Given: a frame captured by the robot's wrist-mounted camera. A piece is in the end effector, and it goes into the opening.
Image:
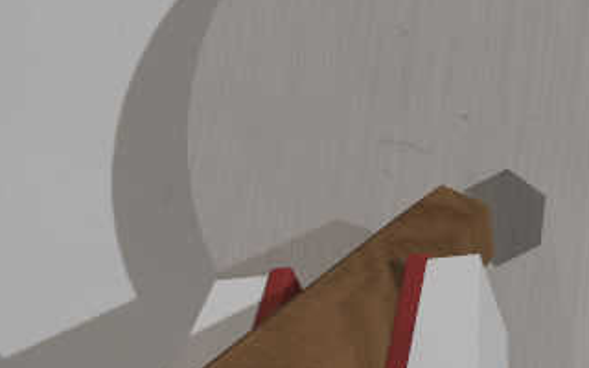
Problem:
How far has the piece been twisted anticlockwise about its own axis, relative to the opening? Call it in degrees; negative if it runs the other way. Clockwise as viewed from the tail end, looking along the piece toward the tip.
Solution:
+9
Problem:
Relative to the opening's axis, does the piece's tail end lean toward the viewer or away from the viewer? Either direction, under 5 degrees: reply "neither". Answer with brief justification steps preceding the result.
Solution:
Tip at [448, 233]
50 mm back along its center line: [321, 356]
If it were straight, that would be at [291, 203]
The difference has a component of 63.3 px toward the viewer
At about 9.8 px/mm, that's 63.3 / 9.8 = 6.5 mm
Its tail end leans asin(6.5 / 50) = 7° that way, so its tip points away from the viewer
Final answer: Toward
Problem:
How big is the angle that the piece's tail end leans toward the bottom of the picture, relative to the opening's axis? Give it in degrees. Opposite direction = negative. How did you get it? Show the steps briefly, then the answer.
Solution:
Tip at [448, 233]
50 mm back along its center line: [321, 356]
If it were straight, that would be at [291, 203]
The difference has a component of 144.0 px toward the bottom of the picture
At about 10.68 px/mm, that's 144.0 / 10.68 = 13.5 mm
Its tail end leans asin(13.5 / 50) = 16° that way, so its tip points toward the top of the picture
Final answer: +16
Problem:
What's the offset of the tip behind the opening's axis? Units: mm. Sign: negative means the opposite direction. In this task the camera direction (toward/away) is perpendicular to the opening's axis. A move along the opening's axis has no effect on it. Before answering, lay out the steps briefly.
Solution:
Tip at [448, 233], opening at [501, 217]
Gap along the axis ≈ 20.5 mm
Pushed straight in, it lands at [489, 241]
Its miss has a component of 5.1 px away from the viewer
Scale that way ≈ 6.34 px/mm
Offset = 5.1 / 6.34 = 0.8 mm
Final answer: +0.8
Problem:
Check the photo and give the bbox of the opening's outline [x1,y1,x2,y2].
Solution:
[458, 171, 545, 264]
